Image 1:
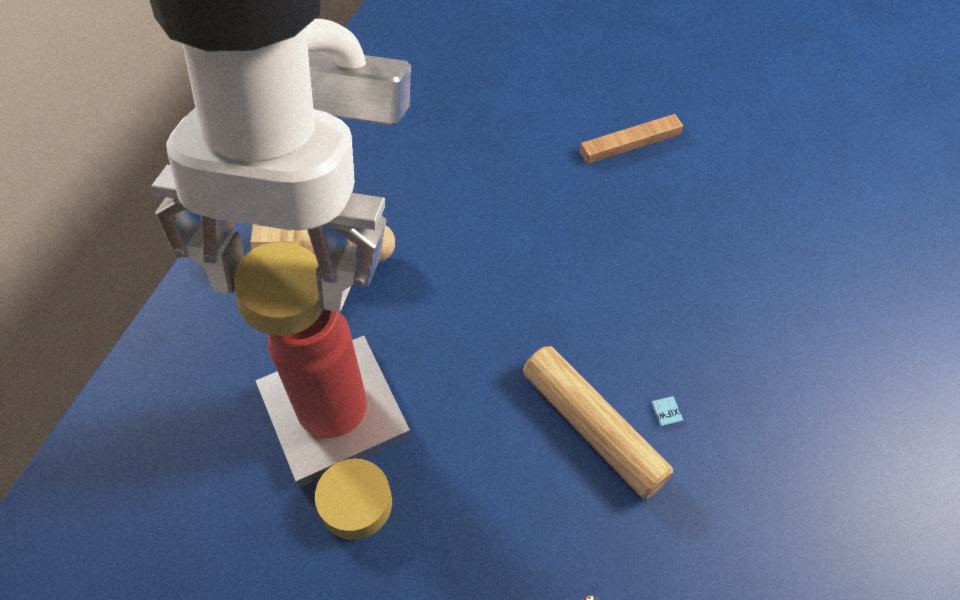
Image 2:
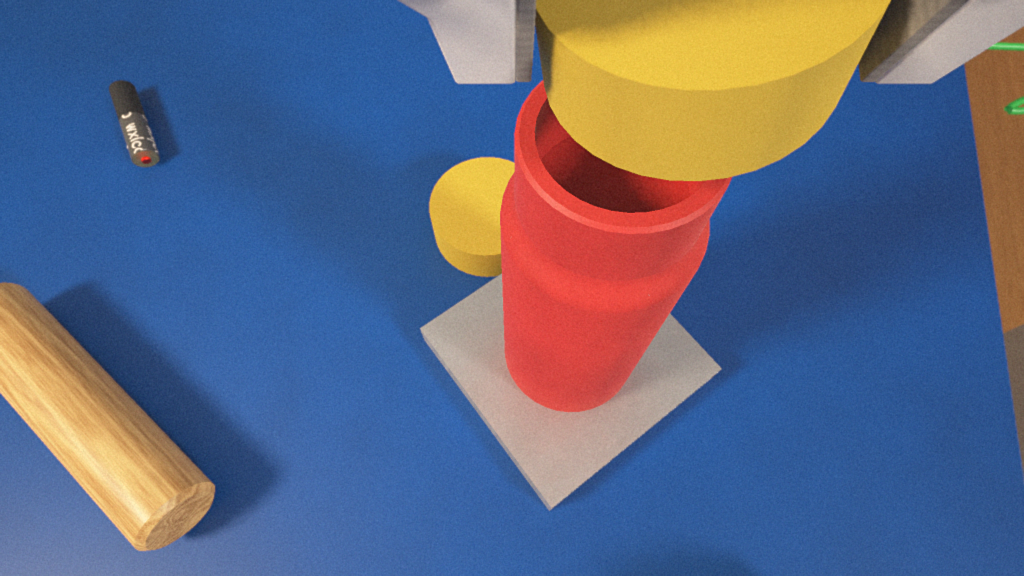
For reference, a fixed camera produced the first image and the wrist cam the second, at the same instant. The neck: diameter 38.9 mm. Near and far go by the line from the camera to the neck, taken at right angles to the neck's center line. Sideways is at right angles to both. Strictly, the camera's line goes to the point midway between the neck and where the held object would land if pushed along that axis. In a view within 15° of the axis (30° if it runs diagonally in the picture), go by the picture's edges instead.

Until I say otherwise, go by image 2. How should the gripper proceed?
Swing the held cap's upper end 7.9 degrees right and 4.3 degrees to the far side, pivoting on its leading end. Shift the held cap 5.8 mm left and 3.8 mm to the near side. Then slide it straight on.
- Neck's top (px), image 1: (300, 312)
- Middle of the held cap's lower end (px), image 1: (281, 297)
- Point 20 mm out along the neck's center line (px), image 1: (293, 292)
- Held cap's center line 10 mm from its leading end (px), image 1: (280, 287)
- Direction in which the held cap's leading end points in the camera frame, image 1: [-0.16, 0.52, 0.84]
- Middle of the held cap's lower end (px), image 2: (687, 58)
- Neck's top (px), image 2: (625, 134)
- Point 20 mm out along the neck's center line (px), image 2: (650, 43)
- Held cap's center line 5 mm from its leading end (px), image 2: (691, 32)
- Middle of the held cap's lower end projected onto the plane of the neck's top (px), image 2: (663, 127)
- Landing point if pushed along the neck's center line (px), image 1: (287, 313)
